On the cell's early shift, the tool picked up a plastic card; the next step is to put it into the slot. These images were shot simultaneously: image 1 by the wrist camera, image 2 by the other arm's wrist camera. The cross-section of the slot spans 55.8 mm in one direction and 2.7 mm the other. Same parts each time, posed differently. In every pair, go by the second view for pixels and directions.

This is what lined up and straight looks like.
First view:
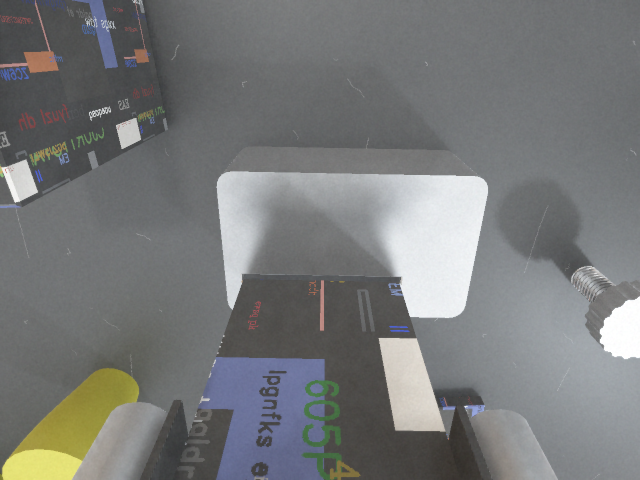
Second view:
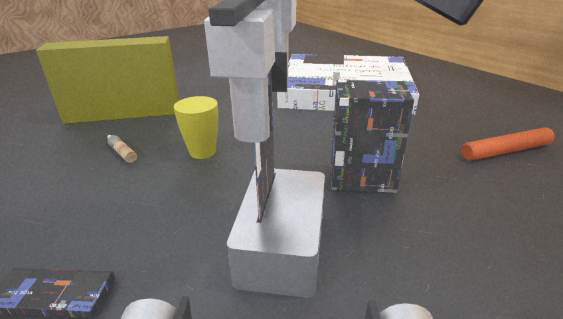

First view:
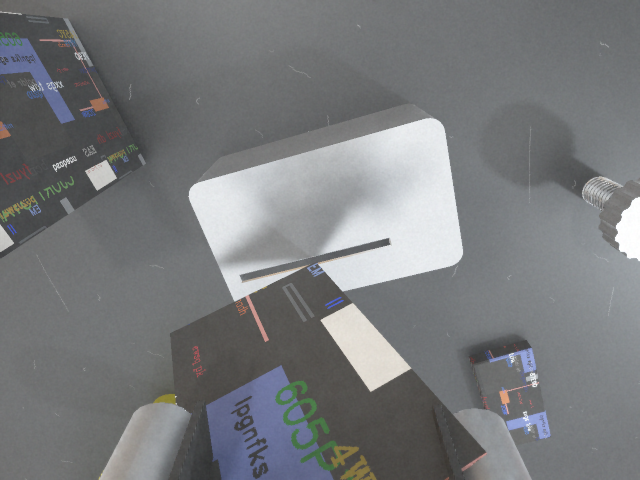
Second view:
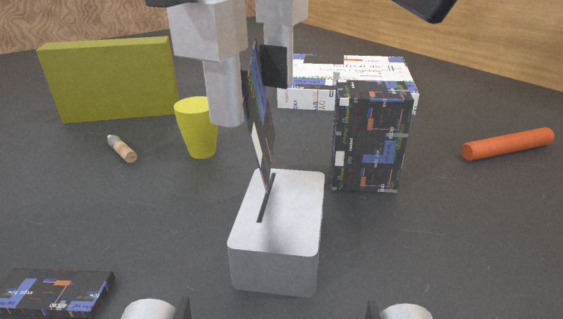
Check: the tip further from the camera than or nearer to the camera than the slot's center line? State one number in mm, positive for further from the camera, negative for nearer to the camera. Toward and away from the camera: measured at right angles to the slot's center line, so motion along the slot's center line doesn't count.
23.7

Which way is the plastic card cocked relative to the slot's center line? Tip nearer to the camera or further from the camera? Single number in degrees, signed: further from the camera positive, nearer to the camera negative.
21

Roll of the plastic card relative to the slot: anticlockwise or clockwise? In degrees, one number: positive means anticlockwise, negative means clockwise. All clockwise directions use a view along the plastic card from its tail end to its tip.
2

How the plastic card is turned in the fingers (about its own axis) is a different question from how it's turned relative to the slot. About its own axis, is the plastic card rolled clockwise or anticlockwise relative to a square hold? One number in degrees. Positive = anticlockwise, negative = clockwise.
20
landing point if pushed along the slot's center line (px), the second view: [271, 175]
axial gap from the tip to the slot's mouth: 11.9 mm

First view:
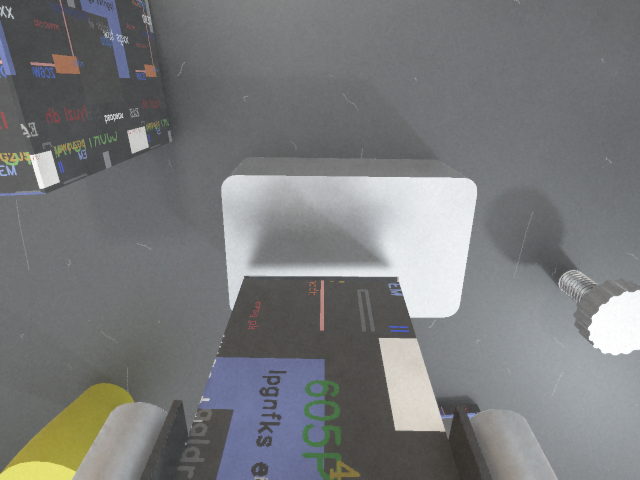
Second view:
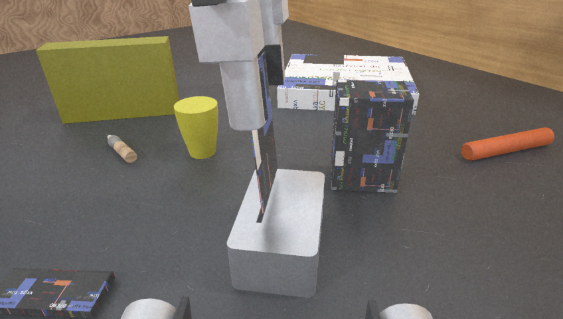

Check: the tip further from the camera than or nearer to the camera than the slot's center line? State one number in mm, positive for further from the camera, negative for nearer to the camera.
-0.4

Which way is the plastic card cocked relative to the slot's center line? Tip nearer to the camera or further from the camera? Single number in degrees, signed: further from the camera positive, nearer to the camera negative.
-3

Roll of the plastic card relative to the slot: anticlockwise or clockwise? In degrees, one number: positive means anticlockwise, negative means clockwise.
0

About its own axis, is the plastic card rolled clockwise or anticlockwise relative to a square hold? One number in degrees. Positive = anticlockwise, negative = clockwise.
0
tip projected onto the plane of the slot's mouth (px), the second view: [270, 195]
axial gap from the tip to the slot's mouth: 5.7 mm

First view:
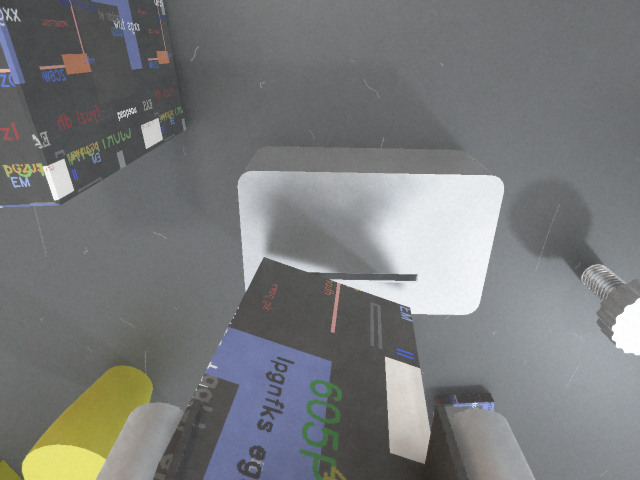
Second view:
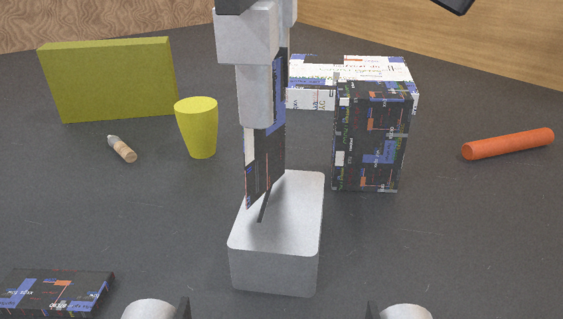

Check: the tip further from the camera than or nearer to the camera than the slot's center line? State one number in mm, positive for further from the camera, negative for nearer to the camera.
0.5

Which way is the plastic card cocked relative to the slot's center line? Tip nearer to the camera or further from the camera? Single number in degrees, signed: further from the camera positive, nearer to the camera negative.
-5

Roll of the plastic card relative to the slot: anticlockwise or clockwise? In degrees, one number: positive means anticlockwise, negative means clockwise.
-18

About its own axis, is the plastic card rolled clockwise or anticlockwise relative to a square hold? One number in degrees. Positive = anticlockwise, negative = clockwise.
-18
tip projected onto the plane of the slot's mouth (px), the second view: [267, 194]
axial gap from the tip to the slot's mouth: 4.2 mm
